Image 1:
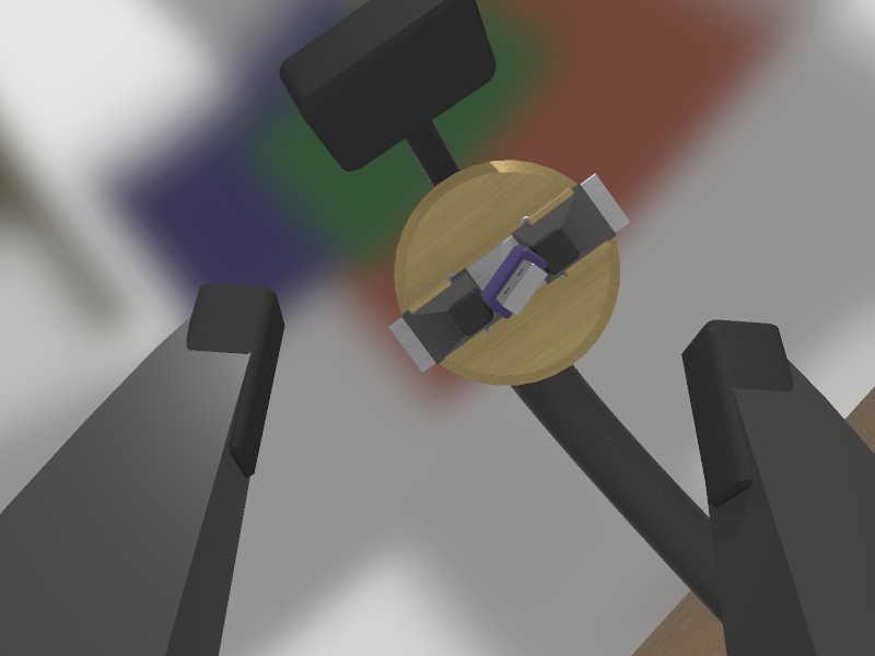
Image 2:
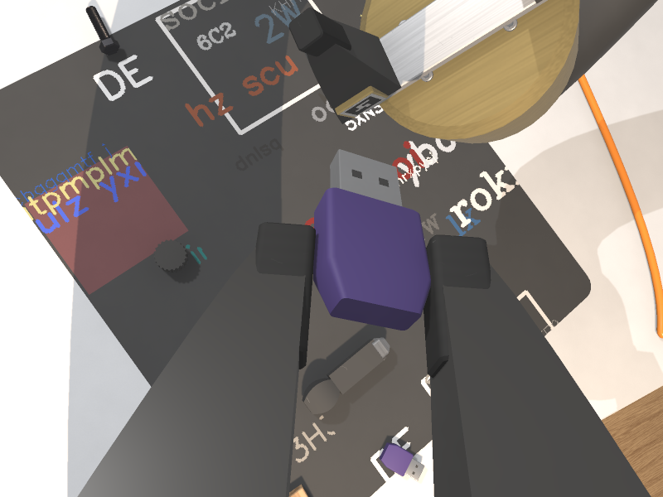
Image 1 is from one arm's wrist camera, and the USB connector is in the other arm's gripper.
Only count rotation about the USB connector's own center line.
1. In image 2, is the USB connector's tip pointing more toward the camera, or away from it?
Away
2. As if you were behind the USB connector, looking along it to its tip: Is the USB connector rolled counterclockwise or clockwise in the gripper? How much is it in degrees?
Clockwise, 18°
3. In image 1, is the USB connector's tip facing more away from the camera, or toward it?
Toward
